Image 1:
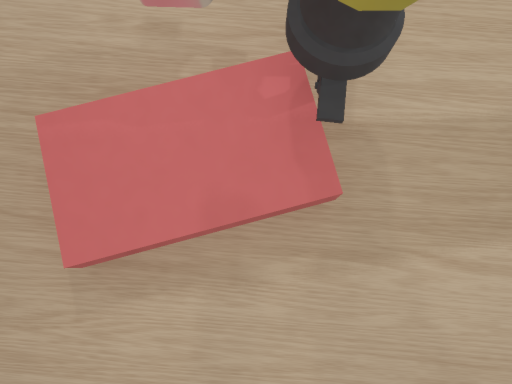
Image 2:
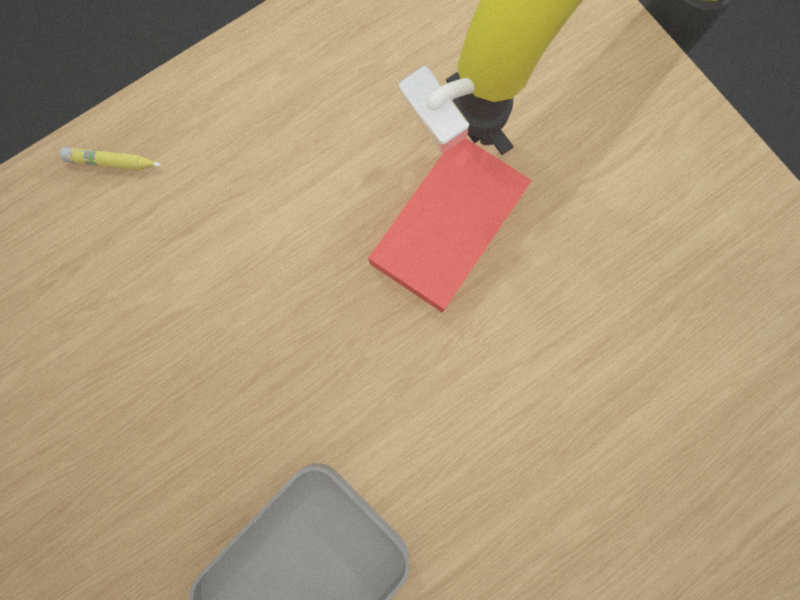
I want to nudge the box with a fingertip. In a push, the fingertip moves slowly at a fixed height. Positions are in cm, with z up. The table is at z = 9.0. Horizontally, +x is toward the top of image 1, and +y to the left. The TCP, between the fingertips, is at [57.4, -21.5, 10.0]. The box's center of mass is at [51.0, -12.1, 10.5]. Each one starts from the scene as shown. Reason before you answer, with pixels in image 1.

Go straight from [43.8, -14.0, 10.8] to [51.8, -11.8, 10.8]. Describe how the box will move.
Center of mass: [189, 159]
Path: [215, 265] to [185, 146]
The line of the push goes through the center of mass.
That leaves almost no lever to turn it.
Answer: It slides along with almost no turn.

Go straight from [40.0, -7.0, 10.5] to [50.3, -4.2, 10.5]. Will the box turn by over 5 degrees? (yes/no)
Center of mass: [189, 159]
Path: [106, 326] to [74, 169]
Looking along the push, its line passes 7.7 cm left of the center of mass.
Pushing on the left turns it clockwise.
Answer: yes

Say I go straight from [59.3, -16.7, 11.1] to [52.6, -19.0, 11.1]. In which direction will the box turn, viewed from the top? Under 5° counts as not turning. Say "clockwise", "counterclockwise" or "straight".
Center of mass: [189, 159]
Path: [257, 40] to [292, 133]
Looking along the push, its line passes 7.1 cm left of the center of mass.
Pushing on the left turns it clockwise.
Answer: clockwise

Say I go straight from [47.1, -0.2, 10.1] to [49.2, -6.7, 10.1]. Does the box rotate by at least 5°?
Center of mass: [189, 159]
Path: [13, 216] to [110, 185]
The line of the push goes through the center of mass.
That leaves almost no lever to turn it.
Answer: No.
